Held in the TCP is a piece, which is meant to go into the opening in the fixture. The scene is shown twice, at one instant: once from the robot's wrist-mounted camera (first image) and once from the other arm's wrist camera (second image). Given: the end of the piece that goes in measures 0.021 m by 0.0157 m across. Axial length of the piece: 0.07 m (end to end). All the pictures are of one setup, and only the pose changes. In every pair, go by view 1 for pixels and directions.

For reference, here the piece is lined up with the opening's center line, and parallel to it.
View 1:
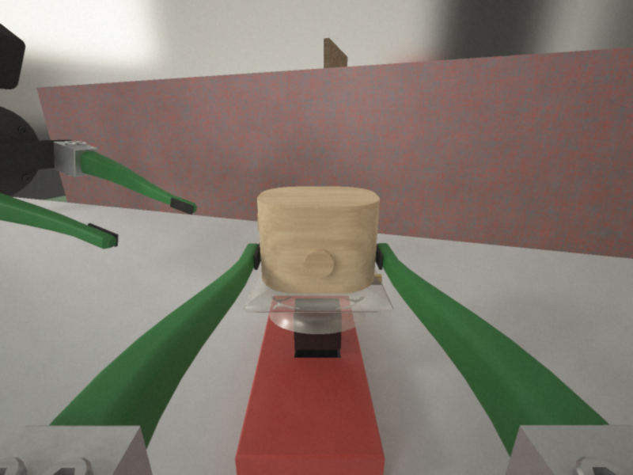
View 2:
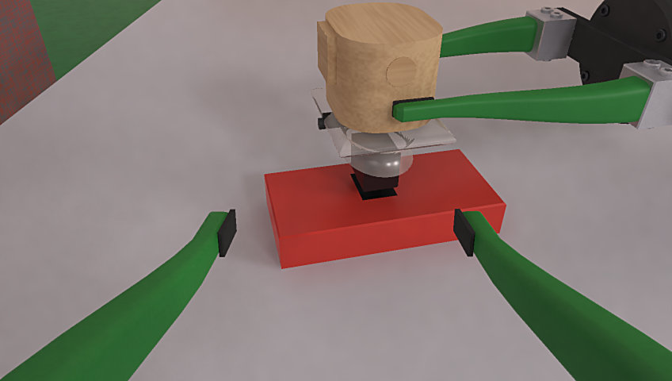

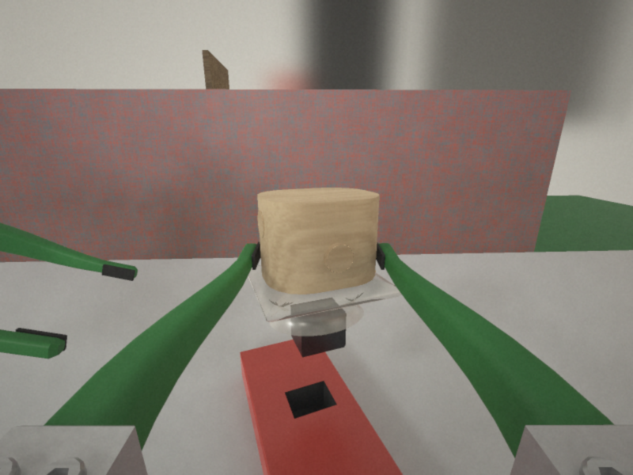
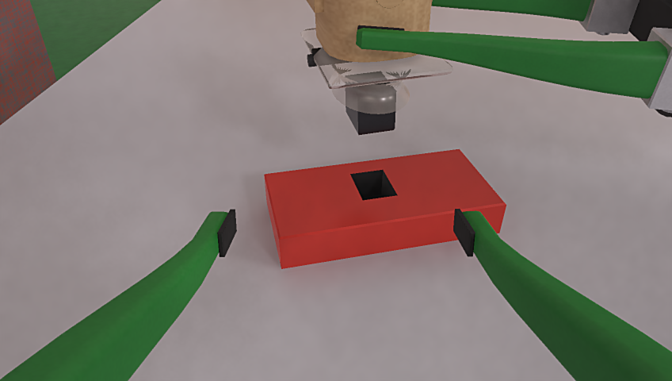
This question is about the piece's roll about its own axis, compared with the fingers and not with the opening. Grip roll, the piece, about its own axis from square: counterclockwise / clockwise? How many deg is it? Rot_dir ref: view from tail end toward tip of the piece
Counterclockwise, 20 degrees

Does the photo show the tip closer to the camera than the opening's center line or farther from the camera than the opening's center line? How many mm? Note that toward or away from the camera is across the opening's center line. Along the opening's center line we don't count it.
Farther, 3.2 mm

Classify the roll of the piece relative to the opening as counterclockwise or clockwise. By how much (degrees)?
Clockwise, 1 degree

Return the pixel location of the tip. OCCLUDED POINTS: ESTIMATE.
[317, 342]

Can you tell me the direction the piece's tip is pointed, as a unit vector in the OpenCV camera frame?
[0.01, 0.96, 0.27]

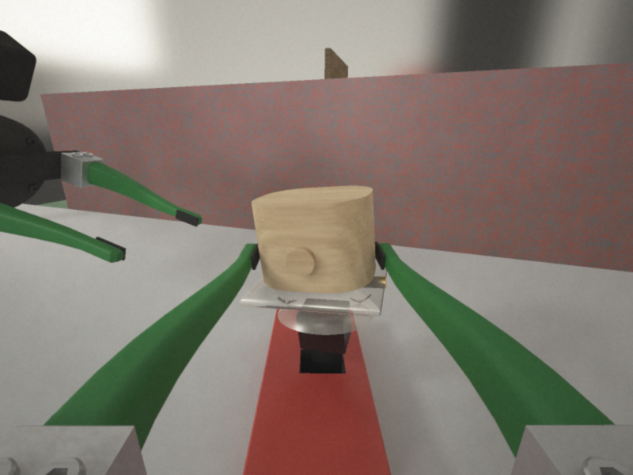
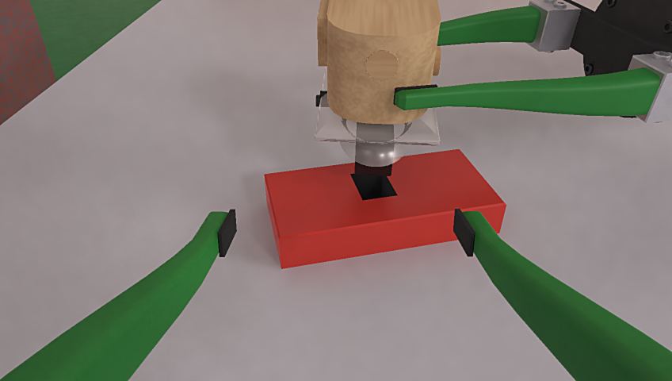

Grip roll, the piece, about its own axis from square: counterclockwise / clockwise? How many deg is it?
Clockwise, 17 degrees

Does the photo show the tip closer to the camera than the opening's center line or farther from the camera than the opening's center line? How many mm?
Farther, 0.2 mm

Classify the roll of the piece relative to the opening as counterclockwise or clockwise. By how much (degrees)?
Clockwise, 17 degrees

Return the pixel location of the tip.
[326, 341]

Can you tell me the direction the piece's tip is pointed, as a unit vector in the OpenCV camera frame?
[0.10, 0.95, 0.28]
